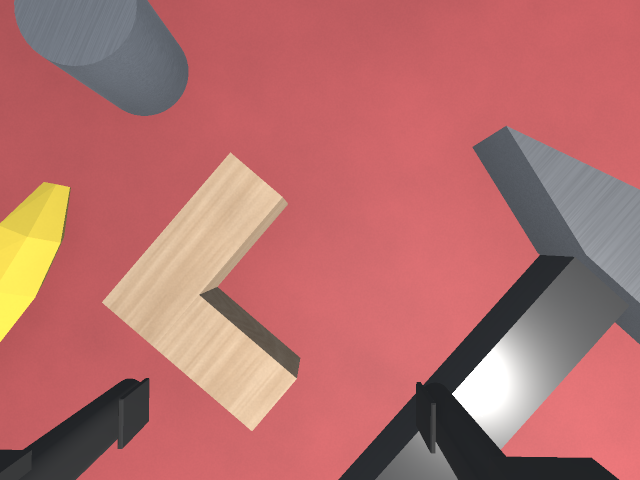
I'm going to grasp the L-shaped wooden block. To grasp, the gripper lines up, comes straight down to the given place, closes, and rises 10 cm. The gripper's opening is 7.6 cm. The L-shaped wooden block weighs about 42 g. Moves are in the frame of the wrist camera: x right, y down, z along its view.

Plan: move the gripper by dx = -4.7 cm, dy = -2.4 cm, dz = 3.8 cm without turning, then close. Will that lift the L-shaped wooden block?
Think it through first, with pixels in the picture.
Open fingertips: (71, 295) and (269, 297)
Their height above the table: 1.3 cm
Way in: clear.
The fingers overlap it by 1.1 cm from their tips.
Width at the pads: 4.1 cm
Once gripped, the pads press on it about 20° from head-on.
Weight: about 42 g
Center of mass: (214, 290), 1.4 cm horizontally from the middle of where it's gripped
The pads can hold that.
Answer: Yes.
